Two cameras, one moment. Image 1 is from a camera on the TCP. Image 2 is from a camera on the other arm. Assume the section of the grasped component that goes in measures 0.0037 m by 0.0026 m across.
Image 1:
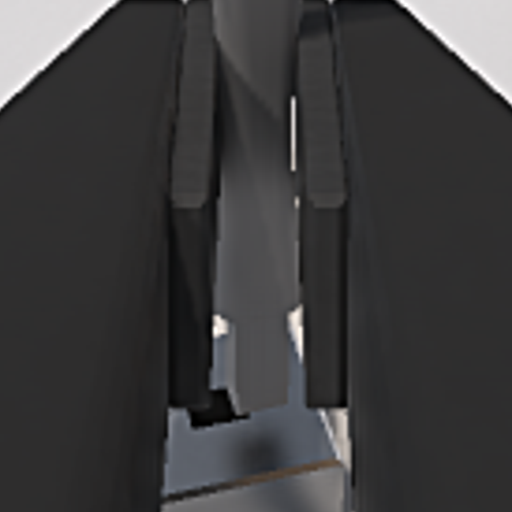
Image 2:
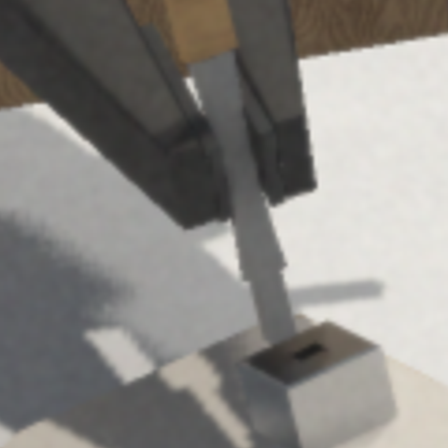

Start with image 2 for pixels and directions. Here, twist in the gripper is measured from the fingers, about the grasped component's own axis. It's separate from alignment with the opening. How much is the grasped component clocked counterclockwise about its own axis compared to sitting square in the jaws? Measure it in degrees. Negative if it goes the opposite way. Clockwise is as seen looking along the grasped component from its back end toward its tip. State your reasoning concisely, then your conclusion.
Across its tip, its midline runs from [268, 343] to [292, 332]
Square in the fingers, that would run from [267, 342] to [294, 333]
So it's rolled about 16° counterclockwise
Final answer: 16
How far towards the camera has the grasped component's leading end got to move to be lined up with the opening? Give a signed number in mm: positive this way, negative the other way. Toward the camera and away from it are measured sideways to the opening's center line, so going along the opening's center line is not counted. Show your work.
Image 2: tip at [280, 337], opening at [308, 351]
Image 1: tip at [257, 396], opening at [216, 406]
Let g be the gap along the axis, d the offset away from image 2's camera, and s the offset to the right in image 2
s ≈ -3.0 mm
In image 2 it looks 2.7 mm out along the axis: 0.91 g + 0.42 d = 2.7
In image 1 it looks 0.6 mm out along the axis: 0.65 g - 0.74 d + 0.15 s = 0.6
Solving: g = 2.6 mm, d = 0.8 mm
Final answer: 0.8
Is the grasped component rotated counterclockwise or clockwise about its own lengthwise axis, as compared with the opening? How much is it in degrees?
counterclockwise, 1 degree
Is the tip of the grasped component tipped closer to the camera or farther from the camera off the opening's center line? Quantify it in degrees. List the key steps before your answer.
If it were straight, the grasped component would be seen about 66° from end-on
It's seen about 66° from end-on
Its back end leans 66 - 66 = 0°
Final answer: 0 degrees
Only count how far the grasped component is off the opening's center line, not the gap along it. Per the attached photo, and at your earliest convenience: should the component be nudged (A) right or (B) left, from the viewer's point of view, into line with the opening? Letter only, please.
A
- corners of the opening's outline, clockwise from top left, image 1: [182, 395], [240, 383], [251, 417], [192, 430]
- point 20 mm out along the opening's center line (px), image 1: [213, 195]
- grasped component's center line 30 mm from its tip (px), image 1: [257, 58]
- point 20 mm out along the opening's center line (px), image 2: [274, 212]
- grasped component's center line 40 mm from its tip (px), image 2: [208, 50]
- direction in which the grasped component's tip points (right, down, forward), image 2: [0.21, 0.91, 0.37]
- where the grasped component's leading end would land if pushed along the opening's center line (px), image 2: [285, 355]
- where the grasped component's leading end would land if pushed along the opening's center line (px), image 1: [257, 421]
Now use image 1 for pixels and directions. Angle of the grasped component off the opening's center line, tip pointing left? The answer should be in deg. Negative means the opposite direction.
0
